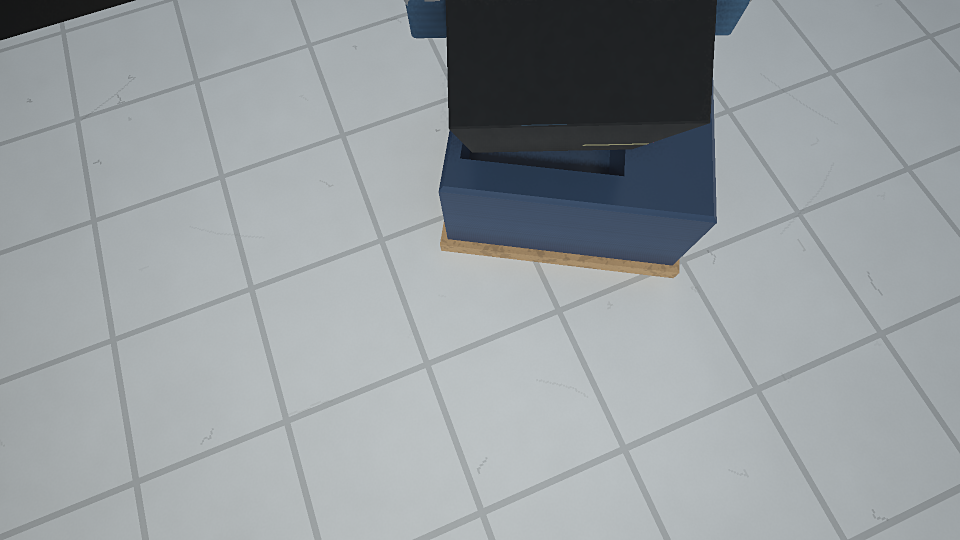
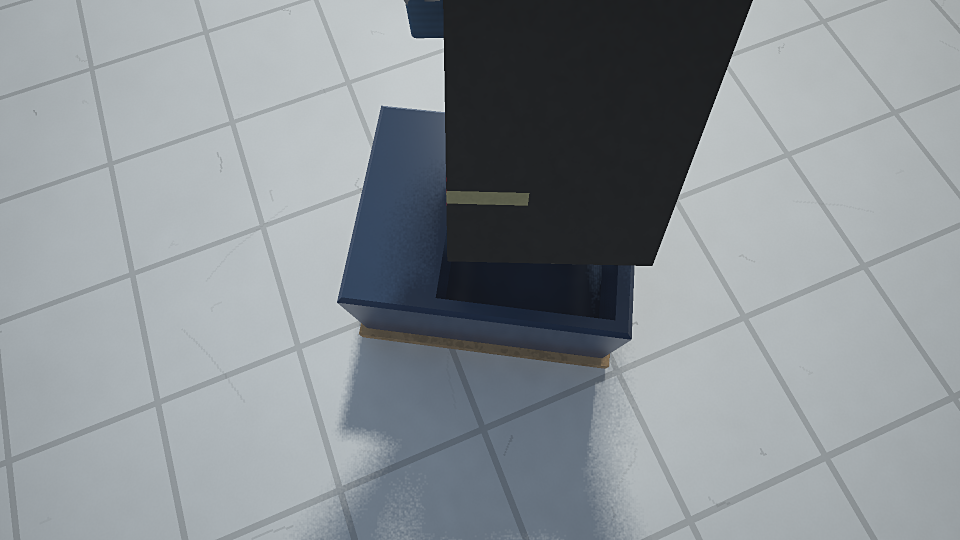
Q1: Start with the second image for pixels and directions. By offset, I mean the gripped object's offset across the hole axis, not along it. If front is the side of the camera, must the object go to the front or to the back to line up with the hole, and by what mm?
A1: To the front, 0.6 mm.
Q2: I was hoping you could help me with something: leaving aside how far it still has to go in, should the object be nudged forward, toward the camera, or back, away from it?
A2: forward
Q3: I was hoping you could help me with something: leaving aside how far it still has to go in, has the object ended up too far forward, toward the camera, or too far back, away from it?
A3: back
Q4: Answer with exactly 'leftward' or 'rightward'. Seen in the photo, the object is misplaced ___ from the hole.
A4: rightward
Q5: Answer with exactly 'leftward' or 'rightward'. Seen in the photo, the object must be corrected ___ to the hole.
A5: leftward
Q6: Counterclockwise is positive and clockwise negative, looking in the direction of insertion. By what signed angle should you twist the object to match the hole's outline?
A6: -7°
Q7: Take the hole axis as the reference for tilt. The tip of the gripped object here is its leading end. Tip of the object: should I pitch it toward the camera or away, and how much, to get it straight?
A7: Away, 28°
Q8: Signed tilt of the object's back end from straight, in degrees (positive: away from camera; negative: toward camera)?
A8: +28°
